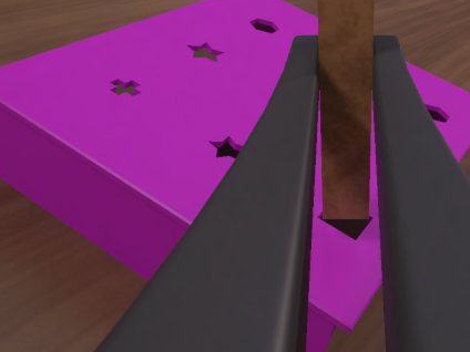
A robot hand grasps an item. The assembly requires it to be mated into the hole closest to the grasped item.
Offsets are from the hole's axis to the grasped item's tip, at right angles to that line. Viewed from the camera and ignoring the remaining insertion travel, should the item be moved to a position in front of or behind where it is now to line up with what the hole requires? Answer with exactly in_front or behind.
behind

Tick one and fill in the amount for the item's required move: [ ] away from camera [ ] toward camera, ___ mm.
Away from camera, 5.4 mm

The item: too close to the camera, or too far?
Too close

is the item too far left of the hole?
yes

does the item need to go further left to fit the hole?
no

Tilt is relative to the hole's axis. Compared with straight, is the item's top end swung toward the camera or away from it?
The top end is swung toward the camera.

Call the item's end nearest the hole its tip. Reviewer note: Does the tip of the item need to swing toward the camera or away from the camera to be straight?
The tip needs to swing 9° toward the camera.

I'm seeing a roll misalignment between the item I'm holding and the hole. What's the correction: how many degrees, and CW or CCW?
27° CW

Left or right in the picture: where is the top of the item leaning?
Left
